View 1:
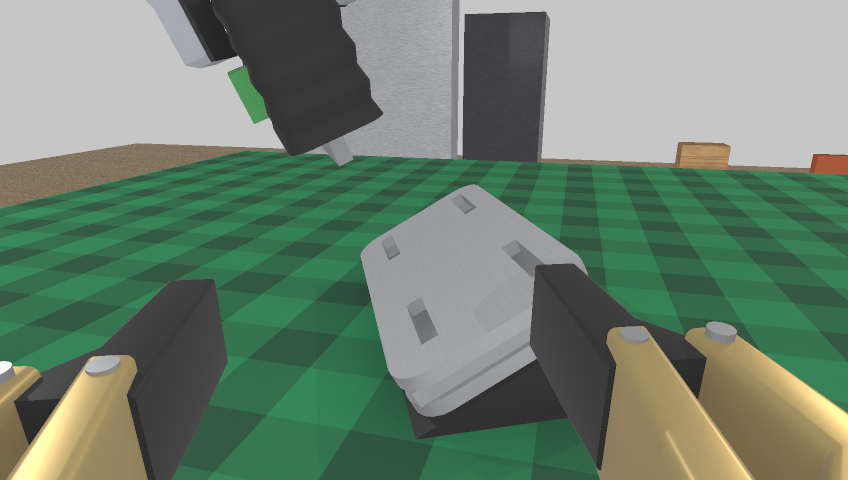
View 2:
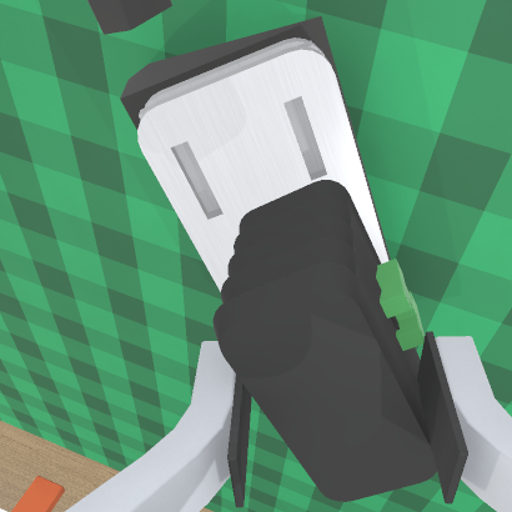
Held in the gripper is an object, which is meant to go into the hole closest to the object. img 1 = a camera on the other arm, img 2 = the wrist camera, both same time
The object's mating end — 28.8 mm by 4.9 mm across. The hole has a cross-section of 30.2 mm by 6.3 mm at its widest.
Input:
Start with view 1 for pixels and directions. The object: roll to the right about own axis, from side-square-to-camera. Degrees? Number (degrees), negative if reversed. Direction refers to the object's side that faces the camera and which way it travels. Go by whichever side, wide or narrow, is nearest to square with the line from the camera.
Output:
6
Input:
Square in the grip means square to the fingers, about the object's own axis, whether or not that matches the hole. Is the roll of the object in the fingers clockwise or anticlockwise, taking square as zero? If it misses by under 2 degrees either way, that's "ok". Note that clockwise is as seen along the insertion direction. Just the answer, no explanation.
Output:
Anticlockwise
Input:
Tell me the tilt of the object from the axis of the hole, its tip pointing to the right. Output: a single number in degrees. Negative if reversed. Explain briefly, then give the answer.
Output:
Tip at (337, 154)
30 mm back along its center line: (295, 63)
If it were straight, that would be at (283, 69)
The difference has a component of 12.2 px to the right
At about 3.32 px/mm, that's 12.2 / 3.32 = 3.7 mm
Its rear end leans asin(3.7 / 30) = 7° that way, so its tip points to the left
Answer: -7
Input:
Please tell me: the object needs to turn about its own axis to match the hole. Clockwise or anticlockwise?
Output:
Clockwise
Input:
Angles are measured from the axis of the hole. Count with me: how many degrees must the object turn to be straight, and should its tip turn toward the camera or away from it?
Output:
7 degrees, toward the camera.
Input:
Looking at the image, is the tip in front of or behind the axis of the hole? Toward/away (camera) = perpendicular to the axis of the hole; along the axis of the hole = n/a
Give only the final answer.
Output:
Behind
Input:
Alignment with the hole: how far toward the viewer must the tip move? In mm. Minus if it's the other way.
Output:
11.8
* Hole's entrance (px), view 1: (421, 319)
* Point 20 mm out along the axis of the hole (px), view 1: (391, 274)
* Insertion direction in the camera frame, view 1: [0.48, 0.80, 0.37]
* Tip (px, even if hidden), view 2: (332, 268)
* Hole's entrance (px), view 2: (306, 140)
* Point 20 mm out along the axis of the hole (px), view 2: (315, 163)
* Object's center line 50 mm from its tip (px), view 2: (336, 395)
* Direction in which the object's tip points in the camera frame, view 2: [0.03, -0.56, 0.83]
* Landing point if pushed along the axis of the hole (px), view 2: (303, 175)
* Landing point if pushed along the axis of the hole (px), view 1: (427, 296)
